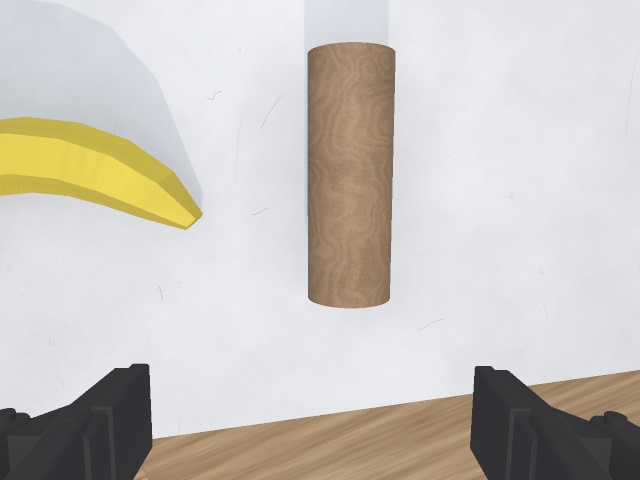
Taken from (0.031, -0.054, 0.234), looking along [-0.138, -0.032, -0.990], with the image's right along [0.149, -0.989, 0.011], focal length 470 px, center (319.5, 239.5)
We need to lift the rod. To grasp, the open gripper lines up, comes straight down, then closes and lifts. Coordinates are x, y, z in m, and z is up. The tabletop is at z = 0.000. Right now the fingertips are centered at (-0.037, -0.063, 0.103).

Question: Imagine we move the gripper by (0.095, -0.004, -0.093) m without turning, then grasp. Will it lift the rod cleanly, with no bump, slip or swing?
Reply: Yes.

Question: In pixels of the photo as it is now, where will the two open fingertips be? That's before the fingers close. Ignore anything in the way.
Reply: (249, 119) and (452, 121)

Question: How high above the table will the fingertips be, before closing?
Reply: 0.010 m

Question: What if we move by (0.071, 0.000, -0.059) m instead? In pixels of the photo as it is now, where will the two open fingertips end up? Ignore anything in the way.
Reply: (220, 167) and (456, 170)

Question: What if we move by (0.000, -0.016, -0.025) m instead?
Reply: (223, 376) and (493, 378)
